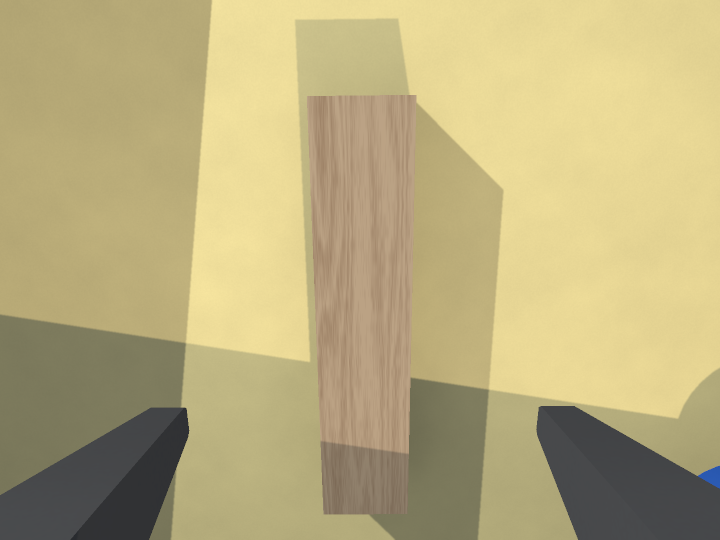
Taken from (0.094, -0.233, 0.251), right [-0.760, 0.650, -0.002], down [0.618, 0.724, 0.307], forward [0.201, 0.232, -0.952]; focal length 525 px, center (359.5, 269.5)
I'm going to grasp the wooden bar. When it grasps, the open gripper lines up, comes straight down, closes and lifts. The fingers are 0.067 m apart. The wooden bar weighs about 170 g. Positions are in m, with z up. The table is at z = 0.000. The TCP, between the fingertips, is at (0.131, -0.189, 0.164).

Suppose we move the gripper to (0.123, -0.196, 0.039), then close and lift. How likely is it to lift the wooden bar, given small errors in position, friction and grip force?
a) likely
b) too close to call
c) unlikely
c

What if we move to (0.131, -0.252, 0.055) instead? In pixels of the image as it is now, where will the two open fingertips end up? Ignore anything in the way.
(156, 131) and (341, 130)

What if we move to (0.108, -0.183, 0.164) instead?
(300, 369) and (662, 367)
